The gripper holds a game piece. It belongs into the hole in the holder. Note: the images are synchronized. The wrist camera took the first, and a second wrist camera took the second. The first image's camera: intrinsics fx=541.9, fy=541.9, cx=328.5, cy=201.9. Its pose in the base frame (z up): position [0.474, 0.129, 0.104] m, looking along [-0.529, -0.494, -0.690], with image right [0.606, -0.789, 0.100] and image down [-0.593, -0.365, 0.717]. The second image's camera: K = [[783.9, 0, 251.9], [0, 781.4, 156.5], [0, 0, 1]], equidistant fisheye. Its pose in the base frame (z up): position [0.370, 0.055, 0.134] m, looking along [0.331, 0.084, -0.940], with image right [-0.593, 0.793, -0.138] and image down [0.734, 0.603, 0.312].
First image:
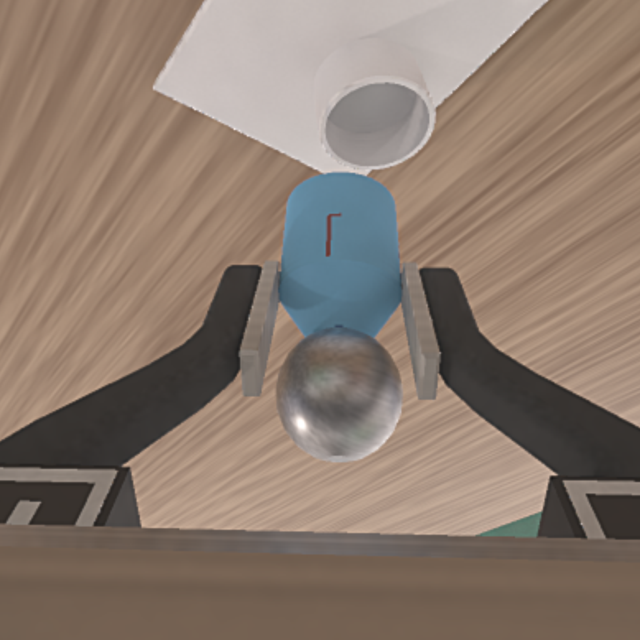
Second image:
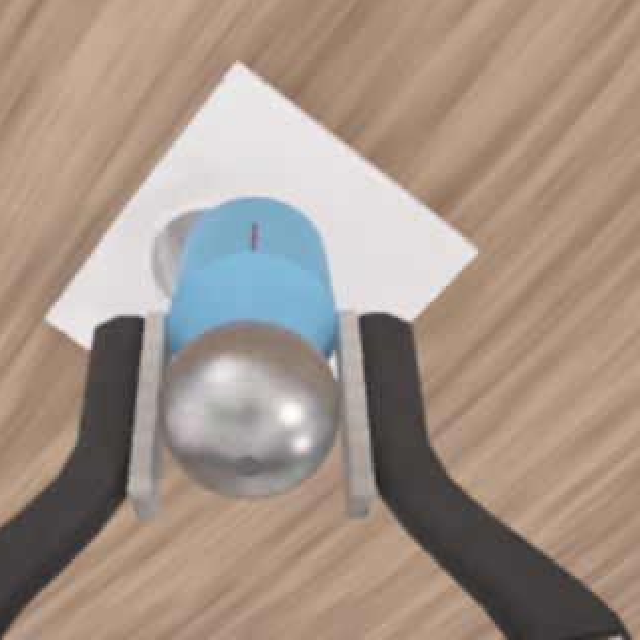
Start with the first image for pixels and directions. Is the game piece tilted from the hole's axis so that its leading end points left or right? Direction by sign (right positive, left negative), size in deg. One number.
7.2
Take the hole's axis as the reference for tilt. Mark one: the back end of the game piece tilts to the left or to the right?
left
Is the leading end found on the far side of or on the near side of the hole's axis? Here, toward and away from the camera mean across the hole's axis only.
far side
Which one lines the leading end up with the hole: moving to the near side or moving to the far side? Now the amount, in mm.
near side, 6.3 mm
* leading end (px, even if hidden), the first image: [341, 208]
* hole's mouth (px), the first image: [377, 127]
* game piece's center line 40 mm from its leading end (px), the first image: [338, 414]
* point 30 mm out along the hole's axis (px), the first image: [406, 240]
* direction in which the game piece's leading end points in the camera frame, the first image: [0.02, -0.74, 0.67]
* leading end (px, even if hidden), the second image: [254, 263]
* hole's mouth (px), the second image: [213, 267]
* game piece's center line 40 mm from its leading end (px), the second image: [249, 428]
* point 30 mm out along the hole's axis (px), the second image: [172, 365]
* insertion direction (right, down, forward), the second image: [0.14, -0.31, 0.94]
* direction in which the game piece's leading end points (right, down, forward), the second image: [0.02, -0.29, 0.96]
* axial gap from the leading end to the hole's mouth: 14.2 mm
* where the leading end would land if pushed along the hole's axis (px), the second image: [266, 225]
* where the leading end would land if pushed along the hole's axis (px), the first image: [333, 160]
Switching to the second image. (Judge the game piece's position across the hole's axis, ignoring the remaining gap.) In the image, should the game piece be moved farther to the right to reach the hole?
No
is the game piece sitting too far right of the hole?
yes
